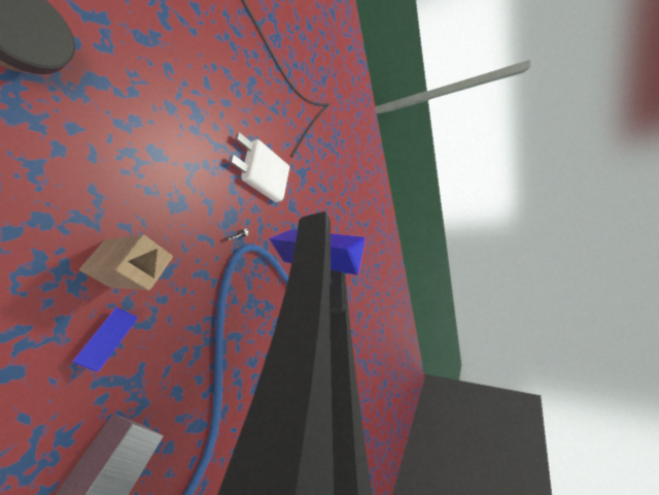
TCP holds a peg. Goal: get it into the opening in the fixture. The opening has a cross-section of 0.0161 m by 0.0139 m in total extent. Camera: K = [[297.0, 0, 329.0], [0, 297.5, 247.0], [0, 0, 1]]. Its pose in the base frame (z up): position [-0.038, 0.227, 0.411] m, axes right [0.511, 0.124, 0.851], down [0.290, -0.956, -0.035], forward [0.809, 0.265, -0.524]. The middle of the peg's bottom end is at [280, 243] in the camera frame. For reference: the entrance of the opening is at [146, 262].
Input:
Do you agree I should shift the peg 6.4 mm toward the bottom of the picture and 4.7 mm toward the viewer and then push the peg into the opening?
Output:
Not yet. Tilt the peg's back end 9° toward the top of the picture, pivoting on its tip. Roll it 5° anticlockwise, as seen from its back end. Then make that move, and guide it straight in.
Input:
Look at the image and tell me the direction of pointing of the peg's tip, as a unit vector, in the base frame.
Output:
[-0.06, 0.14, -0.99]
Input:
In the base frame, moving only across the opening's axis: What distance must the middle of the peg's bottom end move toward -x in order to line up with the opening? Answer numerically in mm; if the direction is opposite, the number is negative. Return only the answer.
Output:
+2.6
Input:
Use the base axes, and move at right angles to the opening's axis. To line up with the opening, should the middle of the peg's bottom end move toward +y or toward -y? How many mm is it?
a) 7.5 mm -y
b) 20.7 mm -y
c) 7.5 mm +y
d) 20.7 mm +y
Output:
a
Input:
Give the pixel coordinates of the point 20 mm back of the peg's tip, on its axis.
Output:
[325, 249]
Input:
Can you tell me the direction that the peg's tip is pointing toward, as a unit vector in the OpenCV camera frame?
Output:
[-0.86, -0.12, 0.50]
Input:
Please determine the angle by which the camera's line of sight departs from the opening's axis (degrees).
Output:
27
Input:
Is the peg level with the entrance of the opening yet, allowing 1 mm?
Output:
No
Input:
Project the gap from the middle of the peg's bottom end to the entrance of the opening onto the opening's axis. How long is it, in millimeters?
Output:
85.6 mm
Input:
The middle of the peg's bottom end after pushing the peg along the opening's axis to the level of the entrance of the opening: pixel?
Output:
[155, 250]
